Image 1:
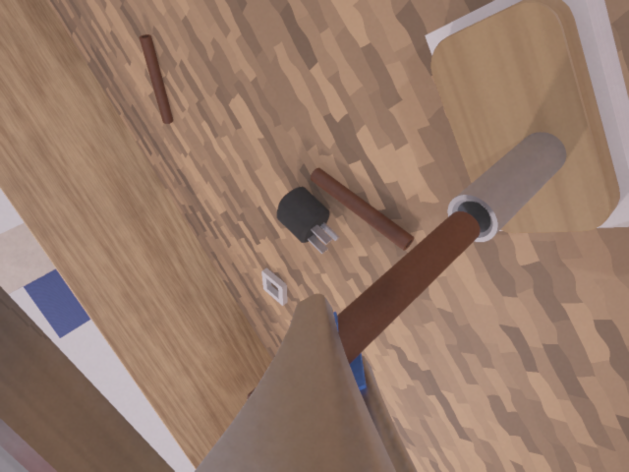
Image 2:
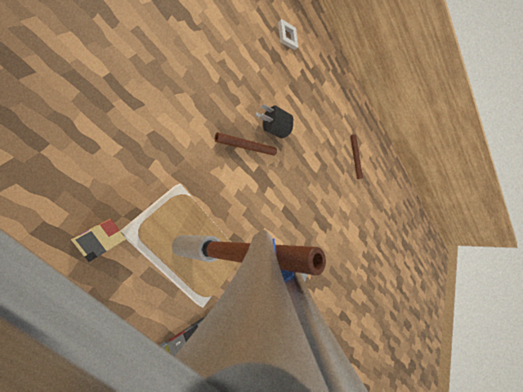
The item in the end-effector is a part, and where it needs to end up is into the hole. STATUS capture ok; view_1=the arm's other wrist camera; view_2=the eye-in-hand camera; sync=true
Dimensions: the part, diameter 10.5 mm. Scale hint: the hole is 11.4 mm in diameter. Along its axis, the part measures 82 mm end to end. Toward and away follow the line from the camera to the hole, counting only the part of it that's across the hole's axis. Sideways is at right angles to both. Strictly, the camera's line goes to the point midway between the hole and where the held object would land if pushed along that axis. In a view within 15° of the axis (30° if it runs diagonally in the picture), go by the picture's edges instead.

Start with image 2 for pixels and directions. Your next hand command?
It's lined up and straight, so slide it straight in.
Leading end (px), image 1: (464, 226)
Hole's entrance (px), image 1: (471, 218)
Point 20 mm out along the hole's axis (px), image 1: (435, 252)
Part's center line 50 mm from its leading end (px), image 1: (358, 325)
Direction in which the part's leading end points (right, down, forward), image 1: [0.70, -0.50, 0.51]
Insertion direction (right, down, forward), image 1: [0.70, -0.50, 0.51]
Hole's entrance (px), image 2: (210, 248)
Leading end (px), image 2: (214, 249)
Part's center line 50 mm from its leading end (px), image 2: (264, 255)
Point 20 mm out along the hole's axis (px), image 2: (226, 250)
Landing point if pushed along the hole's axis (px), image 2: (210, 249)
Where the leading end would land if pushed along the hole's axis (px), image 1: (472, 218)
